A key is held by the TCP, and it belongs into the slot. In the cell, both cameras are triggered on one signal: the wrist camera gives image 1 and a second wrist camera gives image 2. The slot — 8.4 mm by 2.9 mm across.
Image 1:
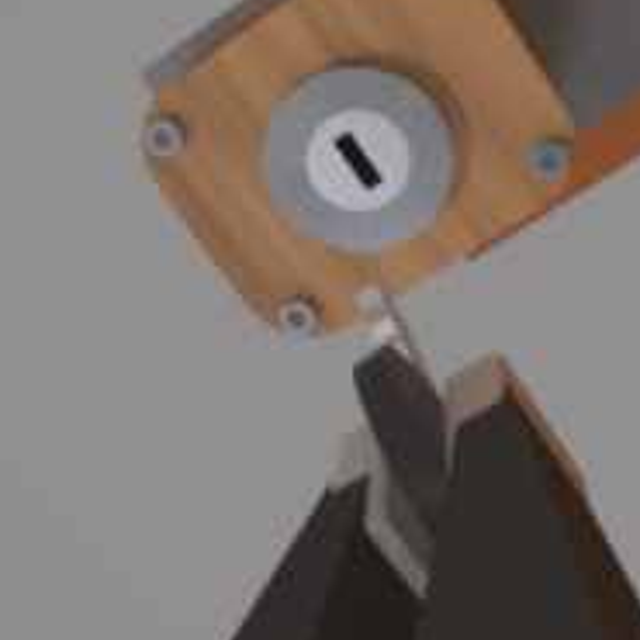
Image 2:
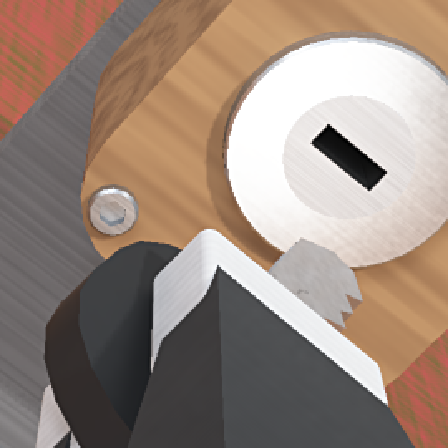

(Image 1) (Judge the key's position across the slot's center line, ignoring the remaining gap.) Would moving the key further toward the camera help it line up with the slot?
Yes
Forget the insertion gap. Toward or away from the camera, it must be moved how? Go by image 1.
Toward the camera
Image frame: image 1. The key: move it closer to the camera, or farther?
Closer
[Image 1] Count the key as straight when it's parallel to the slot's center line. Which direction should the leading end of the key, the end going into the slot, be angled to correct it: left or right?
right
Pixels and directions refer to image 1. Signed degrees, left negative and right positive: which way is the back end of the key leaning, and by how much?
+18°
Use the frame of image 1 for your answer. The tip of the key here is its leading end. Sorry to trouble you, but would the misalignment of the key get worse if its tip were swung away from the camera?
No
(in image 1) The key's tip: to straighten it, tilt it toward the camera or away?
Away, by 9°.
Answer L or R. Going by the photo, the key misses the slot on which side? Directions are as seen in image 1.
R
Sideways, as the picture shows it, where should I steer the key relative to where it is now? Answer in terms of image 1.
Further left
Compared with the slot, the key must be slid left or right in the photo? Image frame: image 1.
Left
